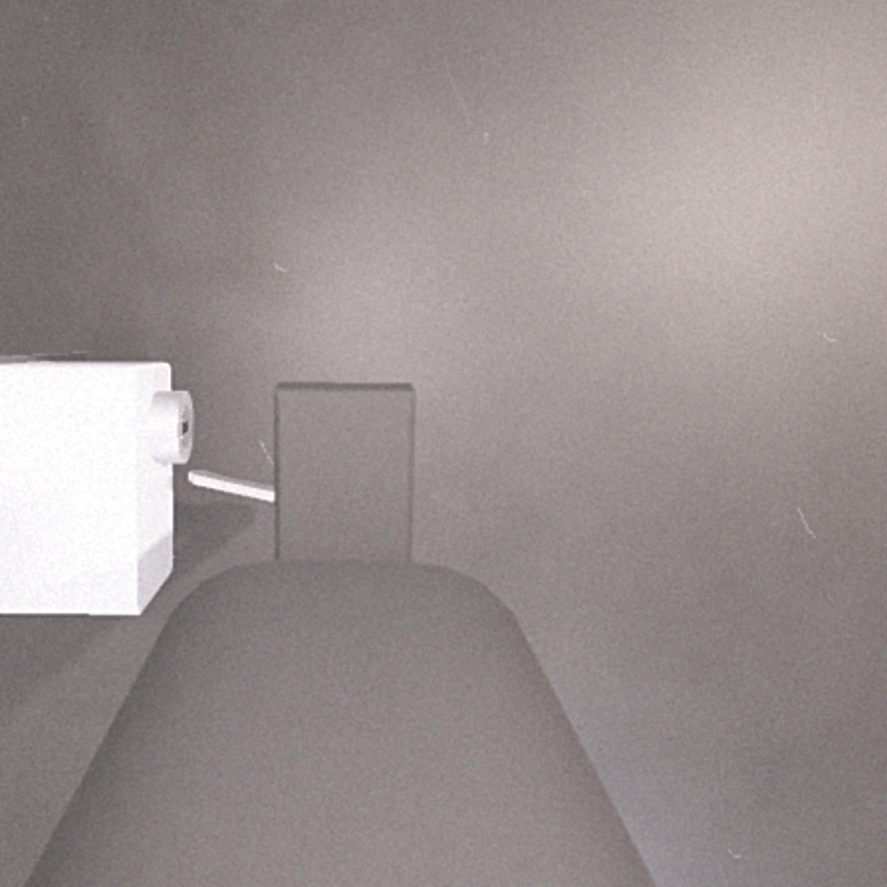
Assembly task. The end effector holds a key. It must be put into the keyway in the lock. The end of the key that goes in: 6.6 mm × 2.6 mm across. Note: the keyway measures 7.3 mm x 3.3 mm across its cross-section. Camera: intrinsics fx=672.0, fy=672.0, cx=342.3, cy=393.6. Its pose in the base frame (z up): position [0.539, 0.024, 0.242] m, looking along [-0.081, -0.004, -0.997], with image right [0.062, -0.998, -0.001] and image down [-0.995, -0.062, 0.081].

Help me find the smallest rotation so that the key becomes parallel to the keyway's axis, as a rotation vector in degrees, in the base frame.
[12, 1, 9]

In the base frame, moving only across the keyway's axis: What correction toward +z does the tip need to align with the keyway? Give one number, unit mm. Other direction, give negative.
2.7

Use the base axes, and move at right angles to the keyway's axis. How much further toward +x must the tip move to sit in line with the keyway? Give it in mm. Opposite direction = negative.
14.6

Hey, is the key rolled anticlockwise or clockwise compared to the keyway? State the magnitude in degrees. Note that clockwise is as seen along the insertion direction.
Hard to tell from this view: probably between 3° clockwise and 38° anticlockwise. I'd look again from closer, or from another side.

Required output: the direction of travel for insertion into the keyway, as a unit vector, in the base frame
[-0.05, 1.00, 0.00]

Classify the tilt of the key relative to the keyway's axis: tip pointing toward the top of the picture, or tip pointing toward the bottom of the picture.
Up

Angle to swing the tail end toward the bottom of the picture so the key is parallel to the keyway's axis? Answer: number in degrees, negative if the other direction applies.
-11

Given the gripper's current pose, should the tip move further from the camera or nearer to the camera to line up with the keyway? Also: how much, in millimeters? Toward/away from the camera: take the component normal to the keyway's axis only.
Hard to tell from this view: somewhere between 14.0 mm nearer and 3.0 mm nearer. I'd look again from closer, or from another side.

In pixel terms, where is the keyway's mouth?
[185, 426]

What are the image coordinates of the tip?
[190, 474]

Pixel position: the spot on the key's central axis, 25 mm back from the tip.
[269, 492]

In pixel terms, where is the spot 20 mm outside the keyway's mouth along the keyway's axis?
[254, 427]

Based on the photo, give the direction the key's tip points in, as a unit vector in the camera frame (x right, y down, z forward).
[-0.96, -0.18, 0.20]

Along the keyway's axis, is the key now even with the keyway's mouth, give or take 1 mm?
Yes

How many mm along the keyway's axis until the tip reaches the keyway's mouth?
0.5 mm

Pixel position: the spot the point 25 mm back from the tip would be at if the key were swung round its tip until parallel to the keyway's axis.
[274, 475]

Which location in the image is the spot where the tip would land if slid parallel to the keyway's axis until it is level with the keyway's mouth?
[188, 474]

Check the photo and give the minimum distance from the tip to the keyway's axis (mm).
14.9 mm
